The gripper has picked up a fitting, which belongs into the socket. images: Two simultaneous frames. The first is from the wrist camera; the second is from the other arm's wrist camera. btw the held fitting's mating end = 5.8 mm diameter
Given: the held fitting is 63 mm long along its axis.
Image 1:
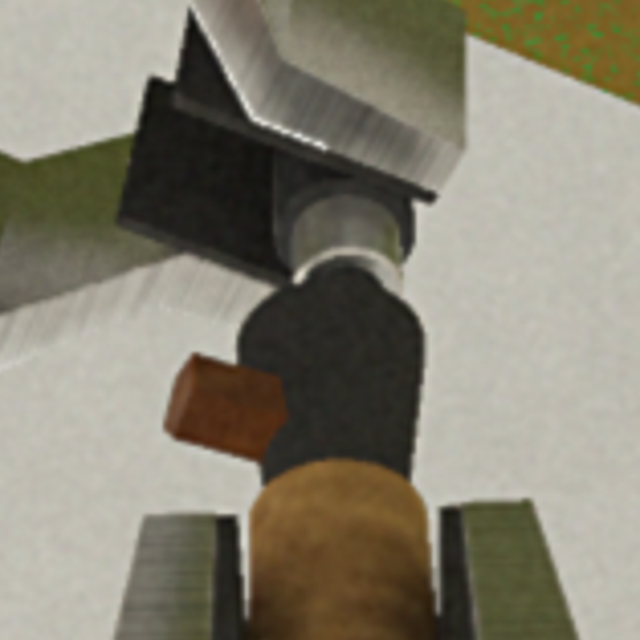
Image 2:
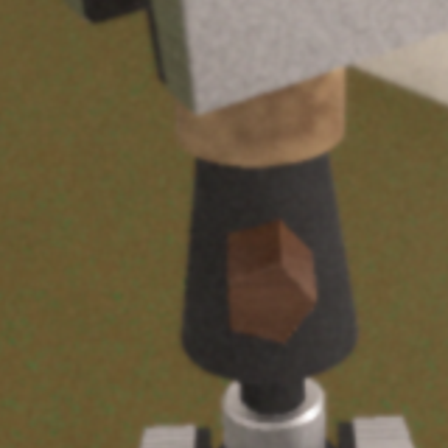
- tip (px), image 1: [329, 297]
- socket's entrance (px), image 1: [348, 293]
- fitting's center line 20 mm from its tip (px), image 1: [336, 471]
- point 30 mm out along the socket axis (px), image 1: [362, 563]
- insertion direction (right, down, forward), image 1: [-0.02, -0.70, 0.71]
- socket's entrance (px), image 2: [272, 395]
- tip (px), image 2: [272, 394]
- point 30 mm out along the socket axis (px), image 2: [258, 81]
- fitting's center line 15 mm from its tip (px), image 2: [265, 245]
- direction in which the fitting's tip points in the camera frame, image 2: [0.03, 0.85, 0.52]
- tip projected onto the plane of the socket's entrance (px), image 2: [272, 407]
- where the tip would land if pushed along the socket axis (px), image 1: [328, 287]
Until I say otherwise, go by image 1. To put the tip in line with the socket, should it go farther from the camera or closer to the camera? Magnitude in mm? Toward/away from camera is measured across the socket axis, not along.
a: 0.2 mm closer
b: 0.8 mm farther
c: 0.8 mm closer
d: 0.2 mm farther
b
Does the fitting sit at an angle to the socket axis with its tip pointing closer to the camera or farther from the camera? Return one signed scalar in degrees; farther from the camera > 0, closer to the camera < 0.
0
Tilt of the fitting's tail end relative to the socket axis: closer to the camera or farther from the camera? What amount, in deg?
0 deg
